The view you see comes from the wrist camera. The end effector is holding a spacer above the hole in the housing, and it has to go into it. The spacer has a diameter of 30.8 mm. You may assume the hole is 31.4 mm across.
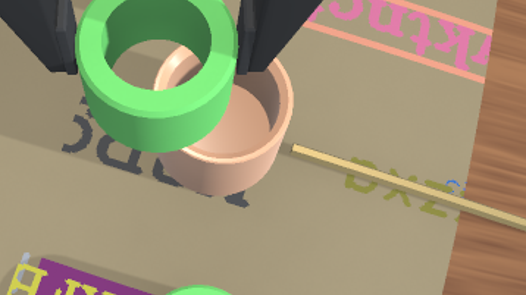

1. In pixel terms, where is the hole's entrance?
(223, 96)
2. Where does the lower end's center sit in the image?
(157, 83)
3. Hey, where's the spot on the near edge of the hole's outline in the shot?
(219, 151)
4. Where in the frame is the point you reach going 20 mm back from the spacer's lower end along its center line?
(156, 40)
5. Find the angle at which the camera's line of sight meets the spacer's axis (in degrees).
23°
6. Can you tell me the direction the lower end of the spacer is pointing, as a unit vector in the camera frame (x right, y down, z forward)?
[0.00, 0.33, 0.94]
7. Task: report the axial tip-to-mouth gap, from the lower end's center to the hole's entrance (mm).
44 mm
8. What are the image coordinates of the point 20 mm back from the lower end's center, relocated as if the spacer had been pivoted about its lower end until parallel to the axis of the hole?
(156, 40)
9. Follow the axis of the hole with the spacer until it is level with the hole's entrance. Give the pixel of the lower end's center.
(160, 149)
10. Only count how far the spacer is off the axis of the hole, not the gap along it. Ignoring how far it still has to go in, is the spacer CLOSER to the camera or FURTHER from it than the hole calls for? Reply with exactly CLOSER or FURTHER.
CLOSER
